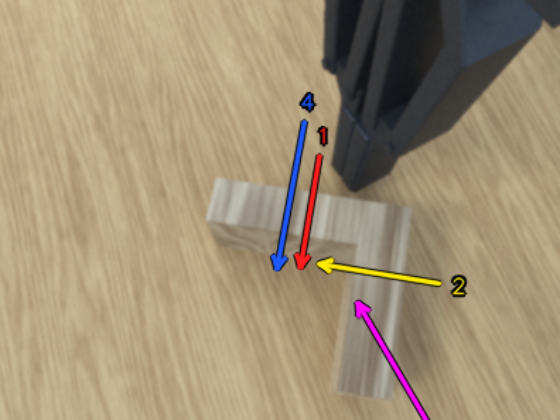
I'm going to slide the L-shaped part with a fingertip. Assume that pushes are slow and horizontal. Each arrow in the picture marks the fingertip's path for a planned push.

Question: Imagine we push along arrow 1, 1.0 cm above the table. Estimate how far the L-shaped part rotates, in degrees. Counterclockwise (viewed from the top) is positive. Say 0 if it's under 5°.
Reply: 29
